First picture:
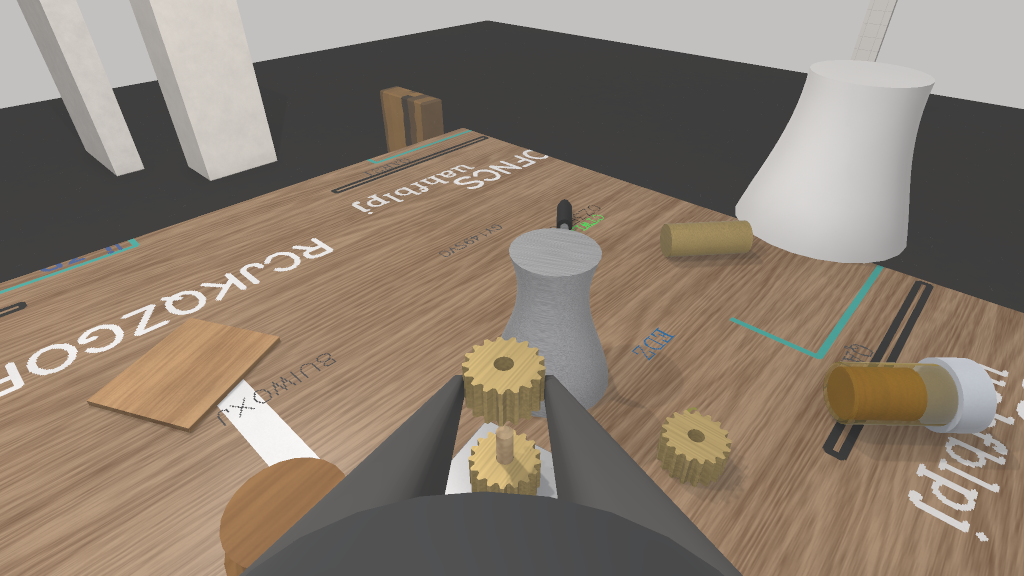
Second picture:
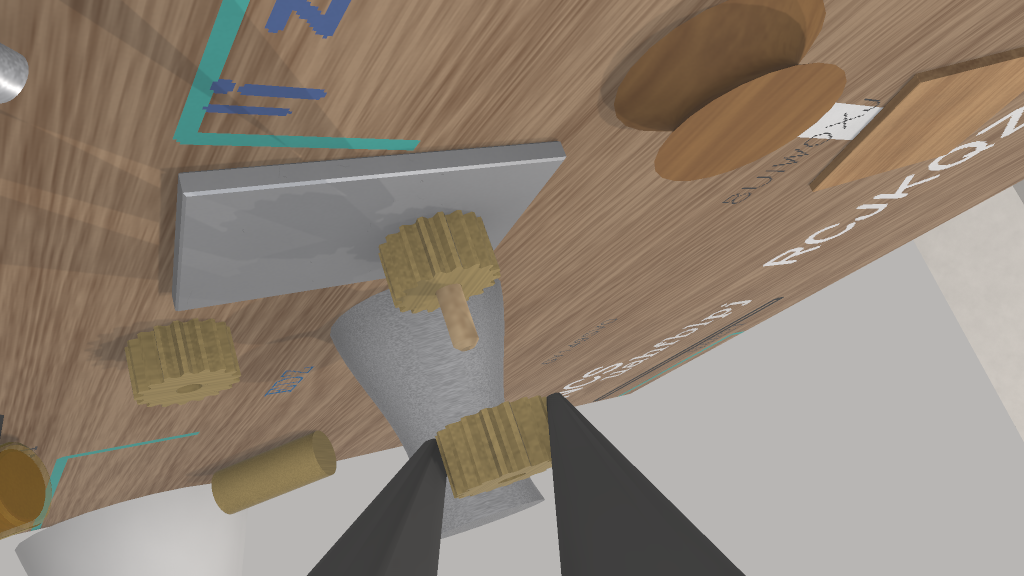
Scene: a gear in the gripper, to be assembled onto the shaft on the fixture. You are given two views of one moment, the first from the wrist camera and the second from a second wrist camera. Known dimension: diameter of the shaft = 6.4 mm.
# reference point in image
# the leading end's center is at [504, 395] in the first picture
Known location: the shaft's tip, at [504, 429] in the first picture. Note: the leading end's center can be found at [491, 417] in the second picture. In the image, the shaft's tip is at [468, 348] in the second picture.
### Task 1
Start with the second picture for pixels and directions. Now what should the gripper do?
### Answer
It's lined up and straight, so slide it straight on.

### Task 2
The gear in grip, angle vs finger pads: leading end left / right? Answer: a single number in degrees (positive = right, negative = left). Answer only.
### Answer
0.0
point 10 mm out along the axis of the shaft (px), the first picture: [504, 410]
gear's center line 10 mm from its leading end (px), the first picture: [503, 373]
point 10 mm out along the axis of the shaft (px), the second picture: [481, 387]
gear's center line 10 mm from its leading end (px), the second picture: [505, 459]
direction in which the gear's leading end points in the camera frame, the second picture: [-0.32, -0.89, 0.31]
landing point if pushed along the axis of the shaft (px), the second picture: [468, 348]
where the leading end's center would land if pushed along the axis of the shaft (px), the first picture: [504, 429]
